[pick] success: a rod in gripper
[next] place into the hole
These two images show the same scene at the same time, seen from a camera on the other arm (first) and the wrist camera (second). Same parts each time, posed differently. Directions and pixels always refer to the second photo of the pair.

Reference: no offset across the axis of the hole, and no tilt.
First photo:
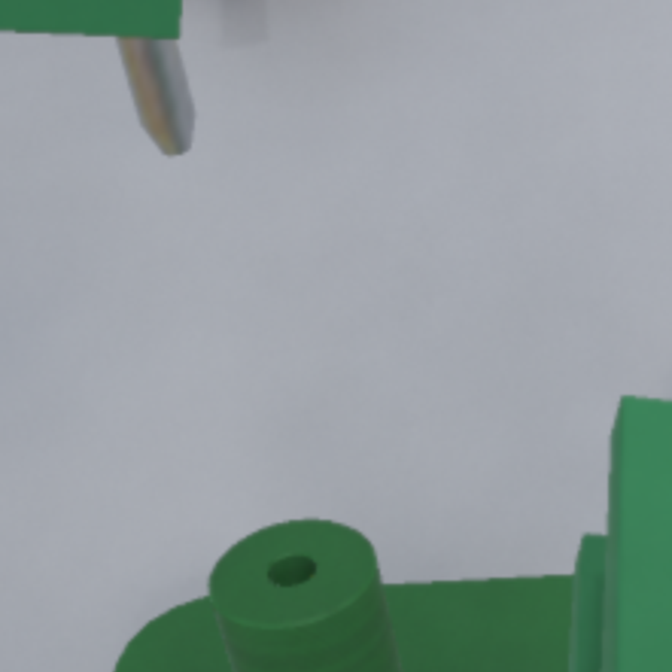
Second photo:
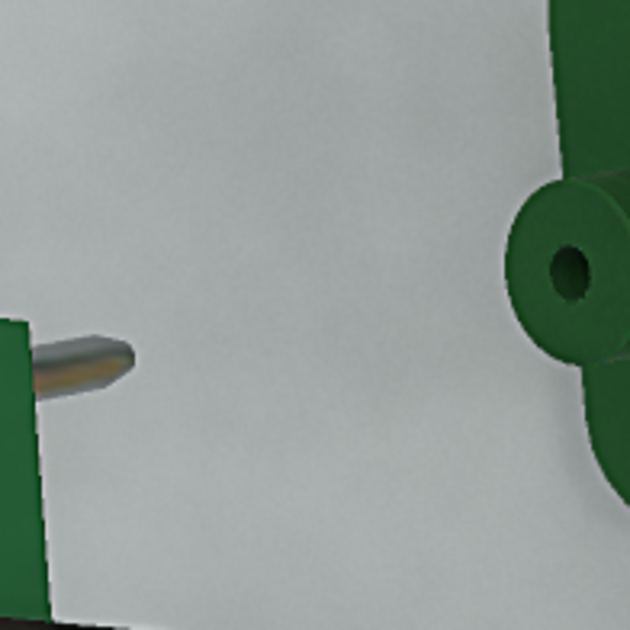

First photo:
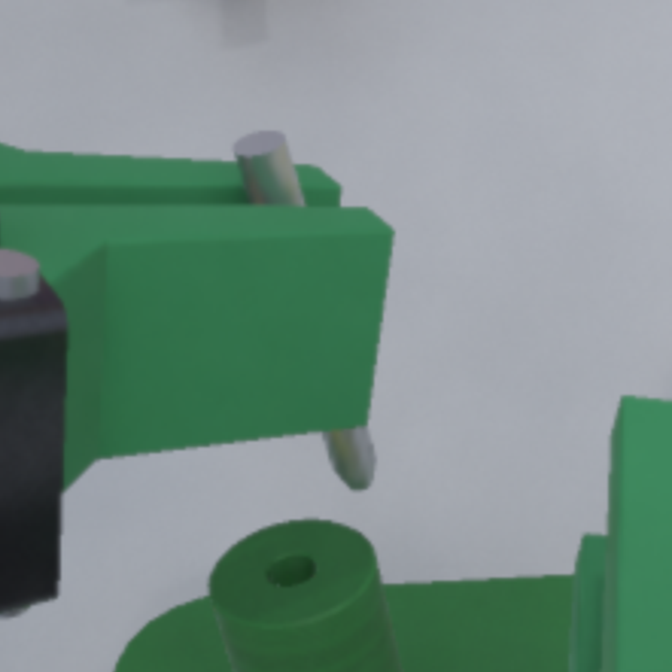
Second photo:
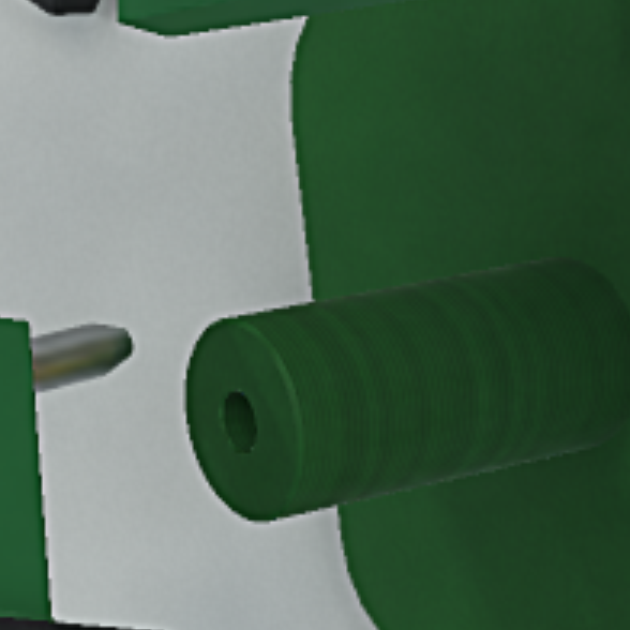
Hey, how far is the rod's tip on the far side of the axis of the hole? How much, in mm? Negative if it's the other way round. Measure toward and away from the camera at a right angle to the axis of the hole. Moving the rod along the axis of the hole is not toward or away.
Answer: 3.6

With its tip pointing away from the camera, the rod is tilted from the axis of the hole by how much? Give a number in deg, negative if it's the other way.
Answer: 1

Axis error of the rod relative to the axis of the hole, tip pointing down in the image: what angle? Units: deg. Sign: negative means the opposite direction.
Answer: -3
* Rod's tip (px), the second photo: (125,342)
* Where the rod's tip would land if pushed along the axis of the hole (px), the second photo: (195,329)
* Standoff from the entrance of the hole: 6.4 mm

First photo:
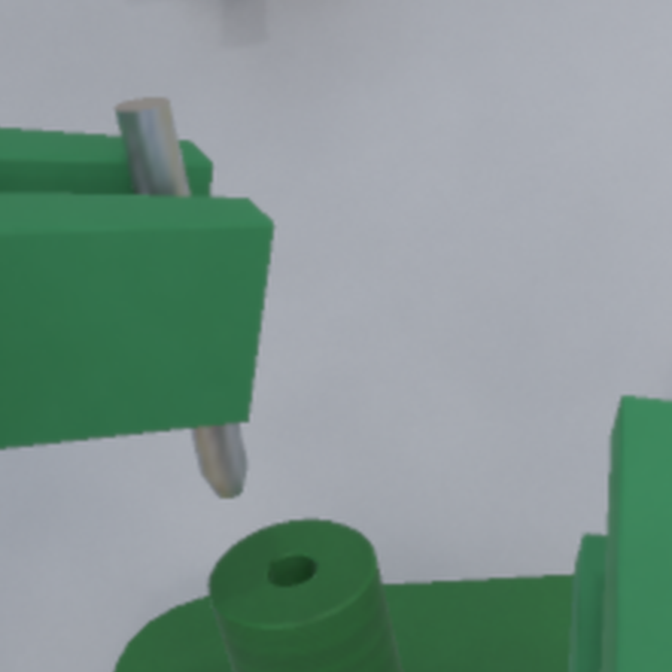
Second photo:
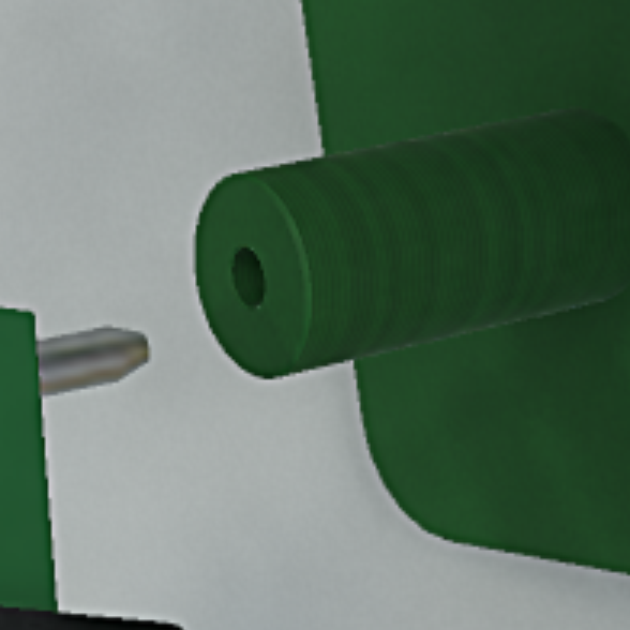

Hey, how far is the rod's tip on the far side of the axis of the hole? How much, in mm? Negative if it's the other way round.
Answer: -0.5

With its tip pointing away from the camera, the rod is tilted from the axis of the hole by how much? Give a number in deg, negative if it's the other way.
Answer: -10
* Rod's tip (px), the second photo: (144,347)
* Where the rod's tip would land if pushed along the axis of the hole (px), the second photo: (258,321)
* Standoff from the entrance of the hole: 10.2 mm
